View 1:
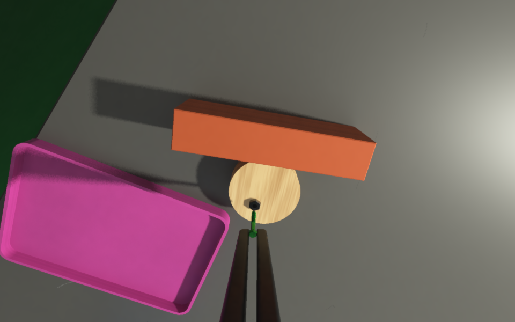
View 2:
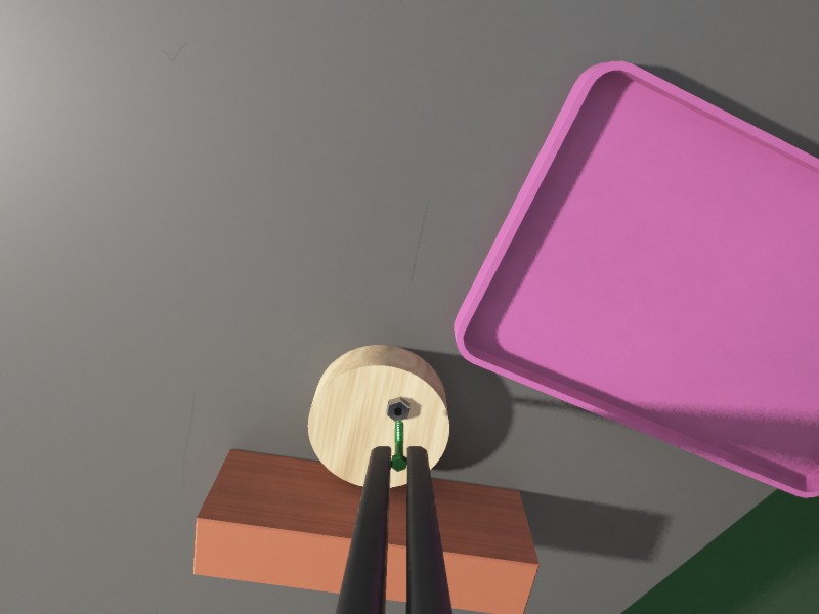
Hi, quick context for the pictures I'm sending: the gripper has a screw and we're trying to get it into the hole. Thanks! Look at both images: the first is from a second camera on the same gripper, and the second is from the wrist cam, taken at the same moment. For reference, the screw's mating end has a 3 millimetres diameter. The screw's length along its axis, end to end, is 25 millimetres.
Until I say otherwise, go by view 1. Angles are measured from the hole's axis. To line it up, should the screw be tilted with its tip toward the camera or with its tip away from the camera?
Tilt it 2° with its tip away from the camera.

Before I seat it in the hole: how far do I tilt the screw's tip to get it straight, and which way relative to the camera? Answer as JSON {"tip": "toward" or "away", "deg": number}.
{"tip": "away", "deg": 2}

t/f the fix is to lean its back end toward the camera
true
